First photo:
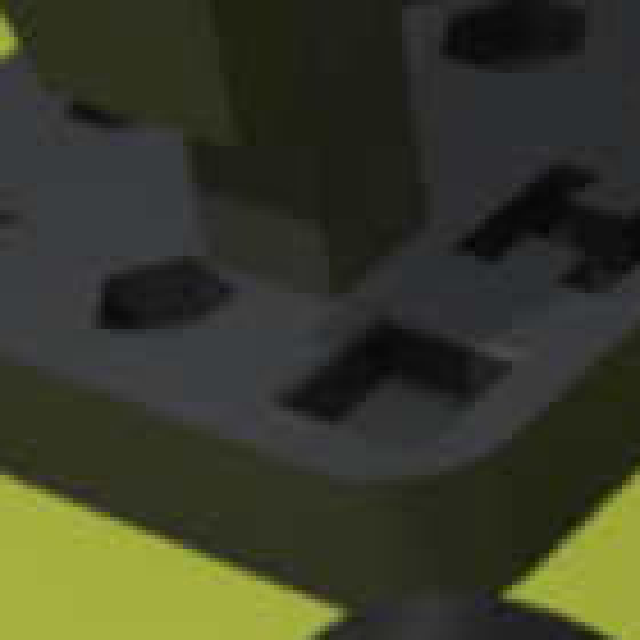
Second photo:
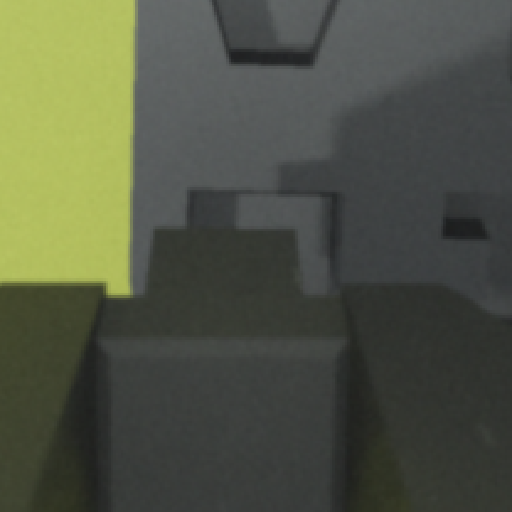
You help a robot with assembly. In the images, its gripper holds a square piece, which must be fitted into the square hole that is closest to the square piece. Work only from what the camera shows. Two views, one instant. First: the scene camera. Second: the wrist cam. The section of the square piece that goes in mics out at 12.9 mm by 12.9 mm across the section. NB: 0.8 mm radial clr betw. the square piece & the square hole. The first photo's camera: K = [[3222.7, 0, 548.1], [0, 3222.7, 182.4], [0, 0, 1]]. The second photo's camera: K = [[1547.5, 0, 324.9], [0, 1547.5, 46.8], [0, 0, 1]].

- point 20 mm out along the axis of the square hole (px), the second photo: (267,348)
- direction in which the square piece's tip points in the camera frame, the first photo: [0.09, 0.85, 0.52]
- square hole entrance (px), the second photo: (262,264)
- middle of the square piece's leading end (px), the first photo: (318,242)
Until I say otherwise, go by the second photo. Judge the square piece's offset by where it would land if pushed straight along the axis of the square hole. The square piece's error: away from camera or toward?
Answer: Toward the camera.
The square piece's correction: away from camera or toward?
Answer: Away from the camera.
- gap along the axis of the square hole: 14.9 mm
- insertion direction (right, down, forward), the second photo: [-0.06, -0.24, 0.97]
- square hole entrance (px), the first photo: (398,378)
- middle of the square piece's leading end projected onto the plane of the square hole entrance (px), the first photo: (342,393)
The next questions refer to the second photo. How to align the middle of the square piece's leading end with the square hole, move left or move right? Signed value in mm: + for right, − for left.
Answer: 3.8
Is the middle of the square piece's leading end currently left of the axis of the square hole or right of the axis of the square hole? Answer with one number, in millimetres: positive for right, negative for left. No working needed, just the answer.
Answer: -3.8
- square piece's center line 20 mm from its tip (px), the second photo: (222,393)
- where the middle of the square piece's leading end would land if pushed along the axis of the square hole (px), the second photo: (224,236)
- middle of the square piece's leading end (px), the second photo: (224,294)
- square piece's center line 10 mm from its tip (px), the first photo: (302,137)
